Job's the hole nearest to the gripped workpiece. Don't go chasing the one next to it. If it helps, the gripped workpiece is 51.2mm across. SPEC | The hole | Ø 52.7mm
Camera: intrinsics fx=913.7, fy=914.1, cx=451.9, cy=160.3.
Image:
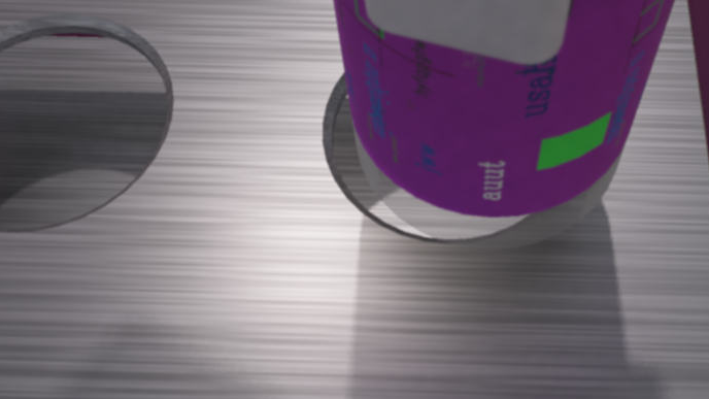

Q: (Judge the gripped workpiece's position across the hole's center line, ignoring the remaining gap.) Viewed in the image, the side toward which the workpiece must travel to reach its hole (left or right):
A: Left
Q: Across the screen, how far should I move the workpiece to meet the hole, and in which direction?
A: 8 mm to the left
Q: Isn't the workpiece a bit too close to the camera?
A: Yes
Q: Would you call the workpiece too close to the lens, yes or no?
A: Yes
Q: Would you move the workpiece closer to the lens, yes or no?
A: No
